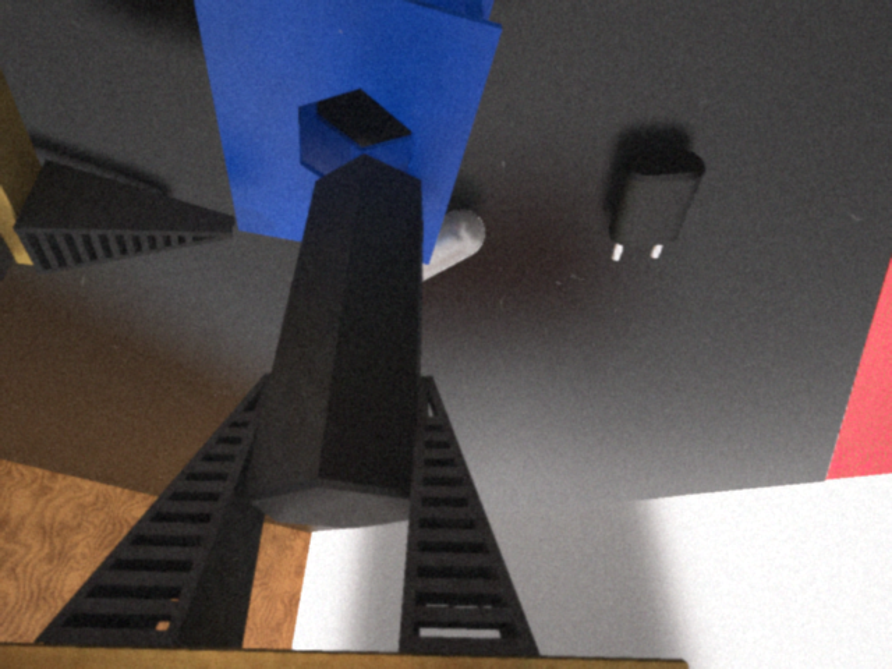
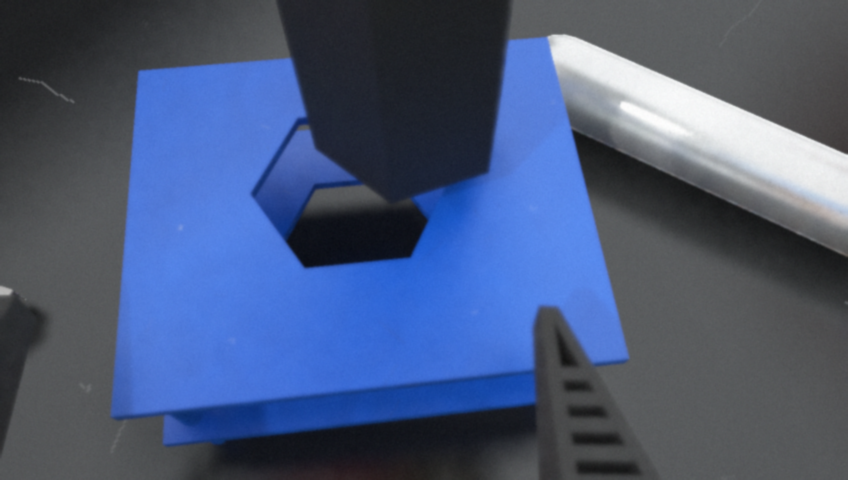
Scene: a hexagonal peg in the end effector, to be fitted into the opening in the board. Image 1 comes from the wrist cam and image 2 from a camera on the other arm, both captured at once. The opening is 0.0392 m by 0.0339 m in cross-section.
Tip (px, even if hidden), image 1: (372, 202)
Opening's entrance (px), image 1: (355, 149)
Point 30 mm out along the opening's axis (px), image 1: (340, 216)
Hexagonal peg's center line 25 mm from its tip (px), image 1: (366, 258)
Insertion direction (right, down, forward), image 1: [0.03, -0.83, 0.55]
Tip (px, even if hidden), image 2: (410, 124)
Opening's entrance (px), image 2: (351, 184)
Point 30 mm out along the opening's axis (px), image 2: (335, 85)
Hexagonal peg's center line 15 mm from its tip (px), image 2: (407, 70)
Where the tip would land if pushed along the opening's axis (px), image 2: (410, 146)
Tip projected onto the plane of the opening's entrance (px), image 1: (375, 186)
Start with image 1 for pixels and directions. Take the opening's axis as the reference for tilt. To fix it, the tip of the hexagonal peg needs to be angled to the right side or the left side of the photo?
It needs to be angled to the right side.
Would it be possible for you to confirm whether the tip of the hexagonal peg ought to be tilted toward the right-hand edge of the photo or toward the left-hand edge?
It ought to be tilted toward the right-hand edge.
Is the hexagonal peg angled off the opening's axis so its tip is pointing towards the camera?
No
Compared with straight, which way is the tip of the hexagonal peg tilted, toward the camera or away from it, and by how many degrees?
Away from the camera, 2°
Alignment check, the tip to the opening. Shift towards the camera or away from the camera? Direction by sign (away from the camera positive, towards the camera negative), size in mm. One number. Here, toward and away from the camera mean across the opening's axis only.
-11.9
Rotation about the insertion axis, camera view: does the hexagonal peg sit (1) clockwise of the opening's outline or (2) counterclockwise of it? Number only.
2
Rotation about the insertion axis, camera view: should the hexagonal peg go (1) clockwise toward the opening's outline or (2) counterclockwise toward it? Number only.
1
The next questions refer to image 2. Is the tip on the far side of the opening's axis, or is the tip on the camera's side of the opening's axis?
Far side
